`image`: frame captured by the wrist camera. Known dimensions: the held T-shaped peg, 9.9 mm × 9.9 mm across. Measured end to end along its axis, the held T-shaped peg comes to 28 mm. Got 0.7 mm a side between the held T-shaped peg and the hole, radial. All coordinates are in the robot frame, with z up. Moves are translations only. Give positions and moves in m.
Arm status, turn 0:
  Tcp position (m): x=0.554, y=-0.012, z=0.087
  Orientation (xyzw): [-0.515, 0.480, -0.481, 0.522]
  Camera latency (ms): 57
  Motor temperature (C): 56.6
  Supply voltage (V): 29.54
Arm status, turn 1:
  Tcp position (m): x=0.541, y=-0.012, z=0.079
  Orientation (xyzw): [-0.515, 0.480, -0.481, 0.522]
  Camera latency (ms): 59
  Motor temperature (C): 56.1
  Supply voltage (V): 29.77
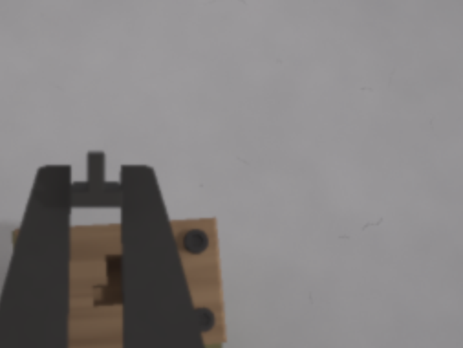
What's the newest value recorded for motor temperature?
56.1 C
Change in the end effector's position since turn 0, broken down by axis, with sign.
x=-0.013, y=0.000, z=-0.008
